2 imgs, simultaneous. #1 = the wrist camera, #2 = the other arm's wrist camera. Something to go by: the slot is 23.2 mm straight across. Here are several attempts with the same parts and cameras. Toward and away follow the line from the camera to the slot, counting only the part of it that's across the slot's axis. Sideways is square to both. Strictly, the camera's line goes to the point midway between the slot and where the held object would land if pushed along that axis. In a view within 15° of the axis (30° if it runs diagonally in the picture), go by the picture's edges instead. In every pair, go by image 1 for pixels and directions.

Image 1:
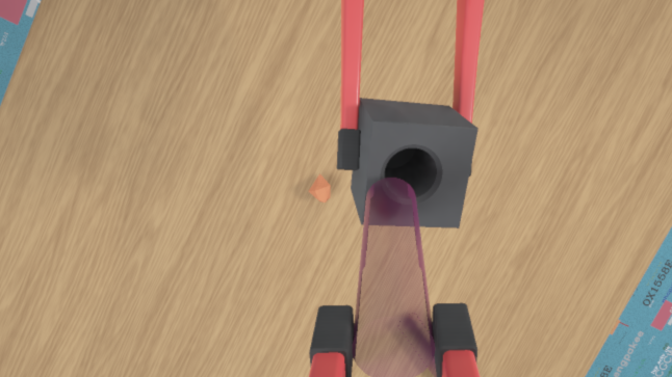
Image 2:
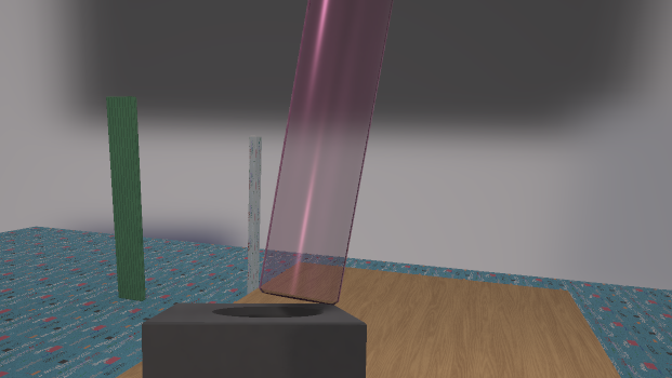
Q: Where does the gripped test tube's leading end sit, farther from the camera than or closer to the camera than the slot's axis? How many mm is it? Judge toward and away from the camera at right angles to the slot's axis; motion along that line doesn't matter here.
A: farther, 4.5 mm
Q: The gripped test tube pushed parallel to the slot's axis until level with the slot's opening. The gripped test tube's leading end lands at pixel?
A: [390, 197]
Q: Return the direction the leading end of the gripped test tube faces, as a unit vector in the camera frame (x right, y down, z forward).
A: [-0.02, -0.44, 0.90]

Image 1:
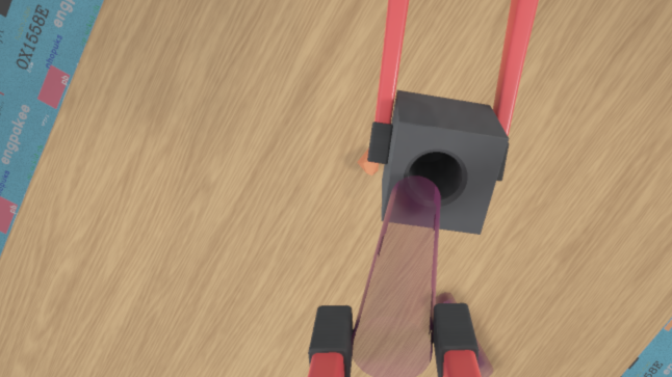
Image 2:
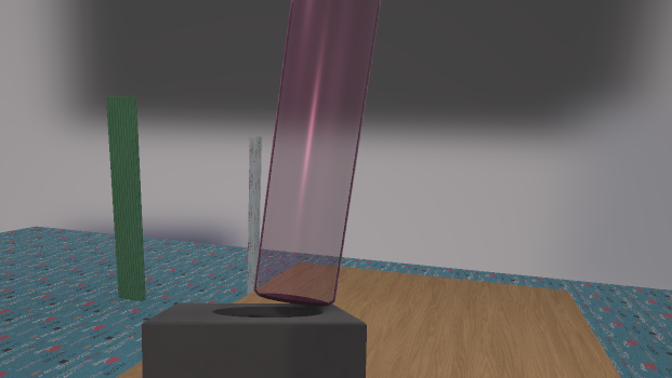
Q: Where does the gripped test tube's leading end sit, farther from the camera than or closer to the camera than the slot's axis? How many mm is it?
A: farther, 6.5 mm
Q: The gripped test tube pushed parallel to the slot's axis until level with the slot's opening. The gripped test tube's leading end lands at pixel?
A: [415, 195]
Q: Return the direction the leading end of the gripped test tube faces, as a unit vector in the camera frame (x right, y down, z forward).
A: [0.10, -0.45, 0.89]

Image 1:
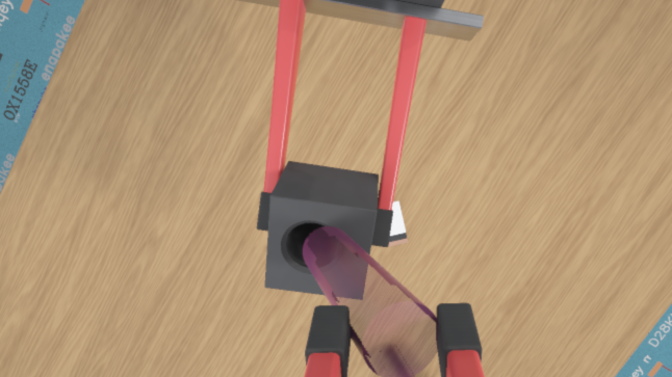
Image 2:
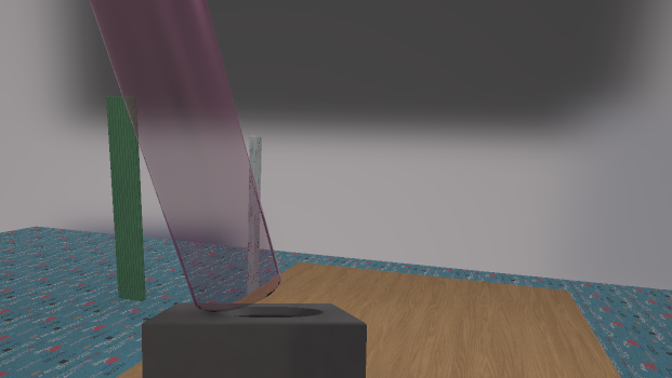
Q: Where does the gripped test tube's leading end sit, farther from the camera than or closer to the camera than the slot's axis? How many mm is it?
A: closer, 3.4 mm
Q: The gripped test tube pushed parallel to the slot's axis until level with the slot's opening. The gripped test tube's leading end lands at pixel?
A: [328, 245]
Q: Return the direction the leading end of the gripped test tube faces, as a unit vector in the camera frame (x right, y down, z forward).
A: [-0.32, -0.20, 0.93]

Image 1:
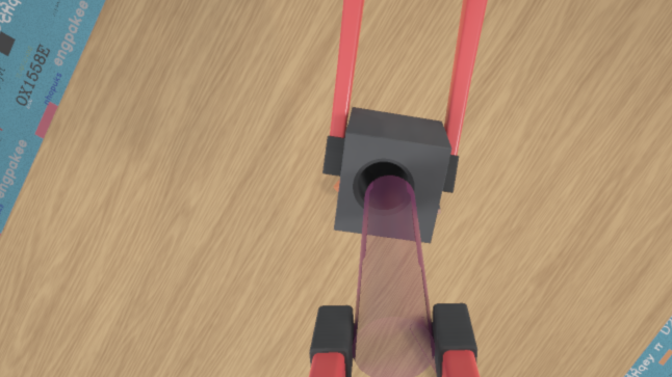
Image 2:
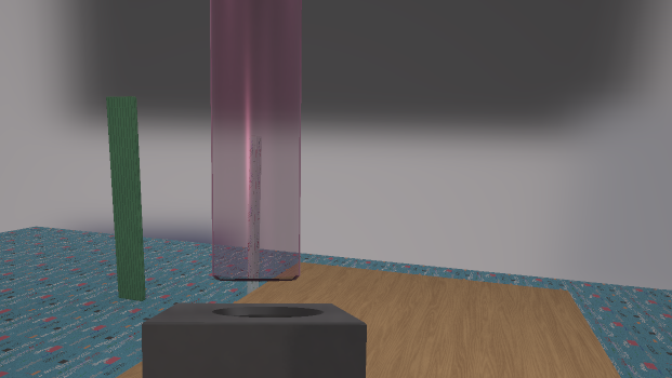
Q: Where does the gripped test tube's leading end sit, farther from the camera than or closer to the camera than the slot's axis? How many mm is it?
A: farther, 1.6 mm
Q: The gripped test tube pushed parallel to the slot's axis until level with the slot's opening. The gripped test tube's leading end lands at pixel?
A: [389, 191]
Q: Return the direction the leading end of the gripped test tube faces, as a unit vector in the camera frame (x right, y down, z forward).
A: [-0.02, -0.45, 0.89]
